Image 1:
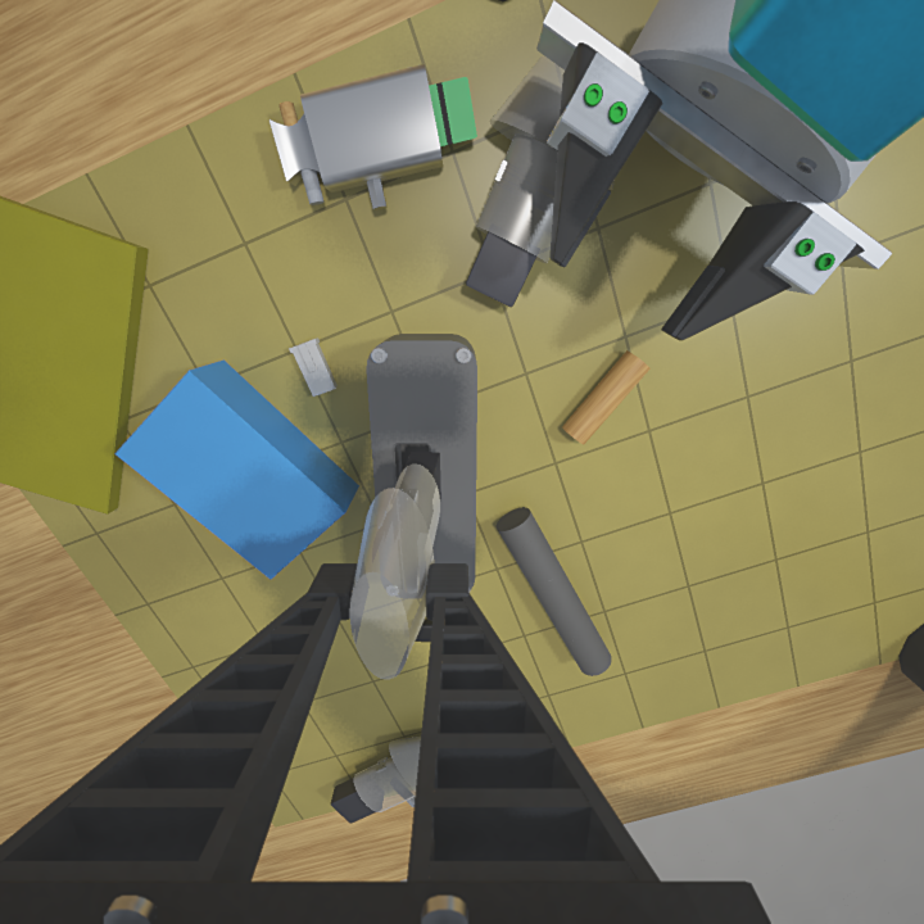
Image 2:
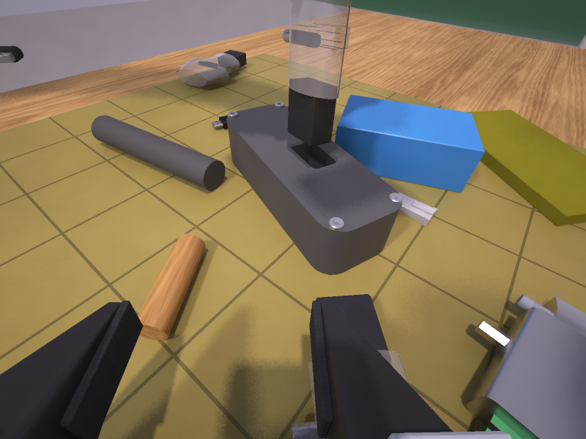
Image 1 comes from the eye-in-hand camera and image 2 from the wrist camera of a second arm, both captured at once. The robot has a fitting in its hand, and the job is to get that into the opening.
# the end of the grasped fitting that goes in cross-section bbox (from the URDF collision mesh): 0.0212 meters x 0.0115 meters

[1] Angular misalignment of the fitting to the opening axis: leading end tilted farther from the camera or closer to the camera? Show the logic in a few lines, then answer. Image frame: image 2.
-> If it were straight, the fitting would be seen about 61° from end-on
It's seen about 70° from end-on
Its tail end leans 70 - 61 = 9° farther from the camera, so its leading end points closer to the camera
Answer: Closer
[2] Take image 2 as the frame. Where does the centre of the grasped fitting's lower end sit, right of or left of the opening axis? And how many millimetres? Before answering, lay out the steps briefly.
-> Leading end at (308, 137), opening at (313, 153)
Gap along the axis ≈ 12.8 mm
Pushed straight in, it lands at (306, 159)
Its miss has a component of 6.4 px left
Scale that way ≈ 1.92 px/mm
Offset = 6.4 / 1.92 = 3.3 mm
Answer: 3.3 mm left
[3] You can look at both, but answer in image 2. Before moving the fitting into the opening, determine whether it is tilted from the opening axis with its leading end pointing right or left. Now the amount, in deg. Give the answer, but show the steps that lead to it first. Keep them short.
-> Leading end at (308, 137)
30 mm back along its center line: (313, 67)
If it were straight, that would be at (314, 70)
The difference has a component of 0.8 px left
At about 2.41 px/mm, that's 0.8 / 2.41 = 0.3 mm
Its tail end leans asin(0.3 / 30) = 1° that way, so its leading end points right
Answer: 1° right
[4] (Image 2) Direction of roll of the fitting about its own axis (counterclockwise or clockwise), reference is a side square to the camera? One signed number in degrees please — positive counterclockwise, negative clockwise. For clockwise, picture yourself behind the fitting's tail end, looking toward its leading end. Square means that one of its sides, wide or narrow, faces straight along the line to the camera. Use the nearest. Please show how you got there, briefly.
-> Across its leading end, its midline runs from (298, 139) to (317, 135)
Square to the camera, that would run from (297, 136) to (319, 138)
So it's rolled about 35° counterclockwise
Answer: +35
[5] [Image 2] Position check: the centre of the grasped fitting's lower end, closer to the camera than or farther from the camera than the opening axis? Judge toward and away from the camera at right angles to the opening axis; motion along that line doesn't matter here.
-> Closer
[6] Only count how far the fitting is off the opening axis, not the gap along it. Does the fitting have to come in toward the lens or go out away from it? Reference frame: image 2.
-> out
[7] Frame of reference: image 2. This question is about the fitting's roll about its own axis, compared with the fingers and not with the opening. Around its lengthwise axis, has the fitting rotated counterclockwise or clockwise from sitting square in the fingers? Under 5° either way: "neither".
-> neither
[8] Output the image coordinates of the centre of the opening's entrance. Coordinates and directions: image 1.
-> (412, 471)
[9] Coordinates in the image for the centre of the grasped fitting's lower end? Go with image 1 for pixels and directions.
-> (426, 474)
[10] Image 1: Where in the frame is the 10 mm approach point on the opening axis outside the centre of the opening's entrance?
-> (410, 480)
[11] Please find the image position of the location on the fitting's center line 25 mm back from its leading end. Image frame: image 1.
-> (416, 509)
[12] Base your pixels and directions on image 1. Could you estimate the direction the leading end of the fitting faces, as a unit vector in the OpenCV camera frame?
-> [0.08, -0.46, 0.88]
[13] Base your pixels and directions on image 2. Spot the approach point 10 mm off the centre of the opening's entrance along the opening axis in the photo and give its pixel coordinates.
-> (315, 135)
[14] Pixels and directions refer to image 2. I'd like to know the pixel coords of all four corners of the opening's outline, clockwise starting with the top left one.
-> (290, 145), (312, 139), (338, 160), (314, 168)
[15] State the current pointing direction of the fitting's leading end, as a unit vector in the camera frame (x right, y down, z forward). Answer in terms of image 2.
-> [-0.04, 0.81, 0.59]
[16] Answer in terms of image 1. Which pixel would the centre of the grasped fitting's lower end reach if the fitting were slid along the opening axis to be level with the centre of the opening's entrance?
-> (428, 463)
